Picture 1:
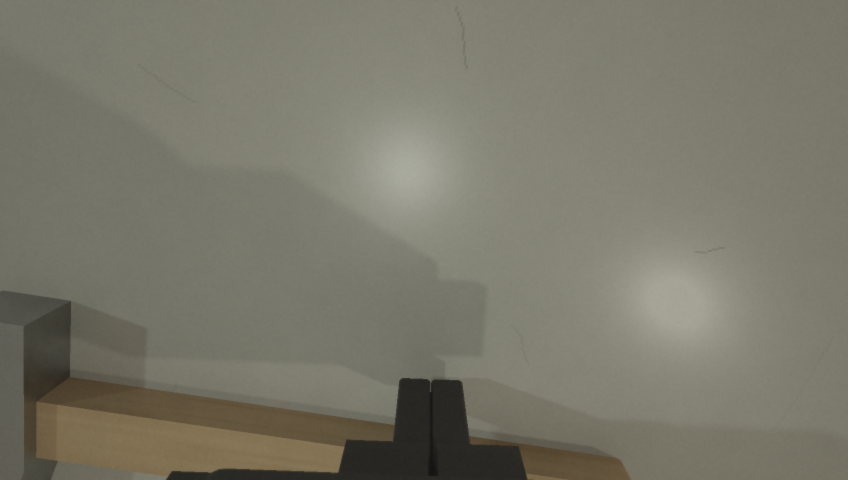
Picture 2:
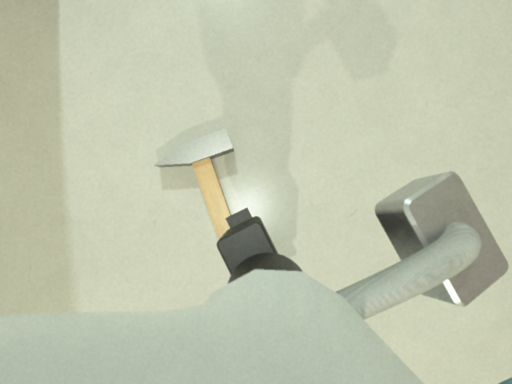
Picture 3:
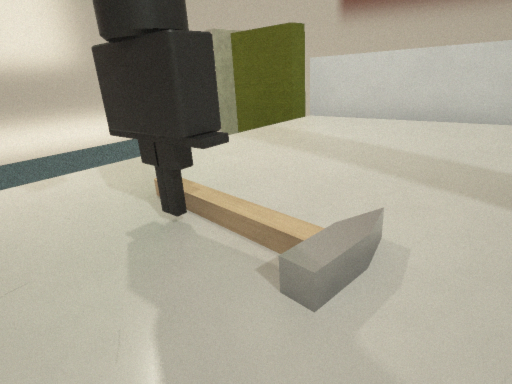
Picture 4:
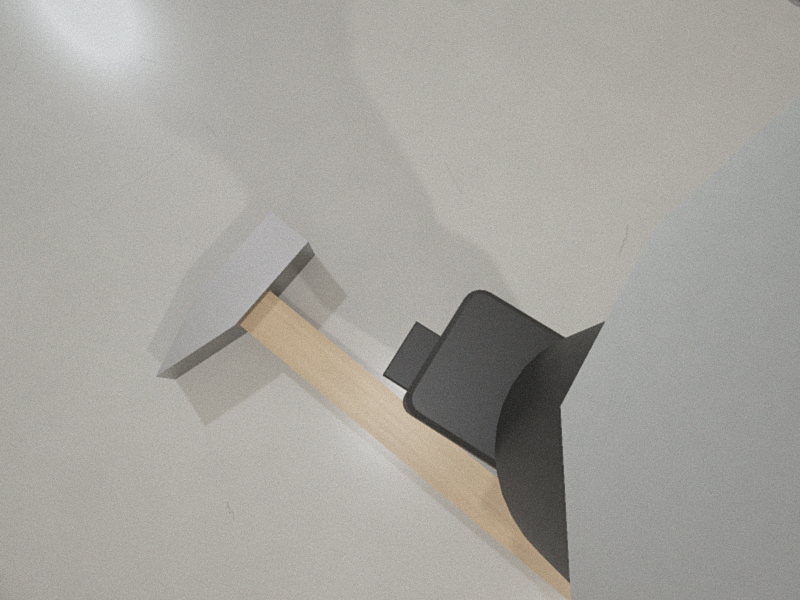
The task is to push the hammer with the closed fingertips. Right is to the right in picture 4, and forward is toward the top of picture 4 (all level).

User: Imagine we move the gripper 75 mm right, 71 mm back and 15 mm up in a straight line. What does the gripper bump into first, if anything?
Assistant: Nothing
